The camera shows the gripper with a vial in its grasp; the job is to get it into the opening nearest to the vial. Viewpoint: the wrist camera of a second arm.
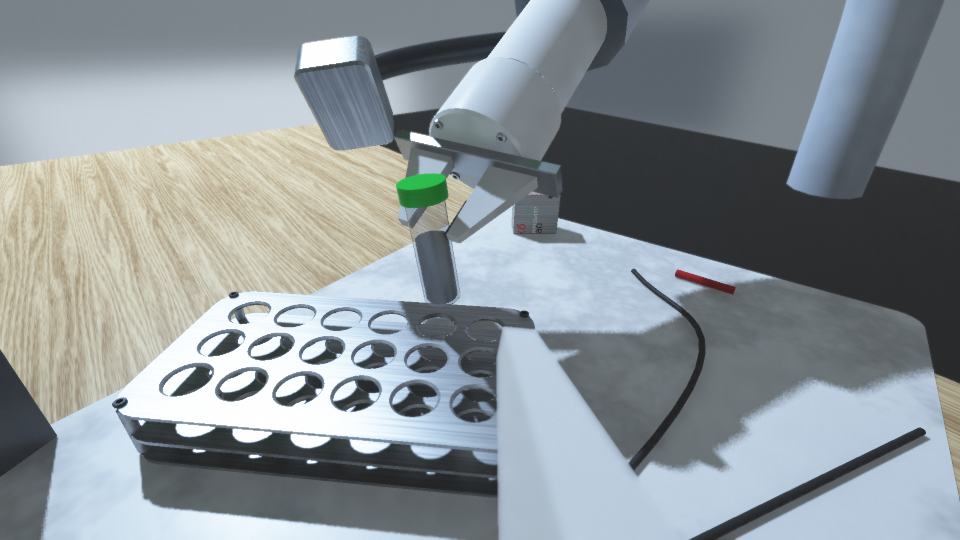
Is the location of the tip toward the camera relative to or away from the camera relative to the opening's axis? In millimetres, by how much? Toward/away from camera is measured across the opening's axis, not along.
Away, 1.8 mm
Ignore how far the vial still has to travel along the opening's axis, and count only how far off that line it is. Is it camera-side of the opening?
No.
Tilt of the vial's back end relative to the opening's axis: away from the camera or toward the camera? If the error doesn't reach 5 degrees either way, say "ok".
ok
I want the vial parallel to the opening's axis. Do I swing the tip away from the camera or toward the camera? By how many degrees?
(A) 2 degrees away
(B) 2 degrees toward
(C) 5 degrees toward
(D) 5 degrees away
A
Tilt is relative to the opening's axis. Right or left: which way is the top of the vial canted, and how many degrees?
Left, 7 degrees
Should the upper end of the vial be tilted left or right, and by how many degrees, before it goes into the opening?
Right, 7 degrees
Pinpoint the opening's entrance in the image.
(436, 325)
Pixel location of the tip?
(442, 298)
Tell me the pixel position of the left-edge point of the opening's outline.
(418, 326)
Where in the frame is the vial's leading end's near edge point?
(443, 306)
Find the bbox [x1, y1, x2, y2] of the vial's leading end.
[426, 289, 459, 307]
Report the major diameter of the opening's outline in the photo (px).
37 px
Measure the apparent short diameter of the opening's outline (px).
22 px
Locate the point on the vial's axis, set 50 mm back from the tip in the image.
(424, 202)
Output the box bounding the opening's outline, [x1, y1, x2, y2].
[418, 314, 455, 336]
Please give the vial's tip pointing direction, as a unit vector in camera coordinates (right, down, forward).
[0.12, 0.87, 0.48]
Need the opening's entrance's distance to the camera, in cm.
23.0 cm
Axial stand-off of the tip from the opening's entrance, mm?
15.0 mm
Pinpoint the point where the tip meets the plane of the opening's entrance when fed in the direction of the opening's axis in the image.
(443, 322)
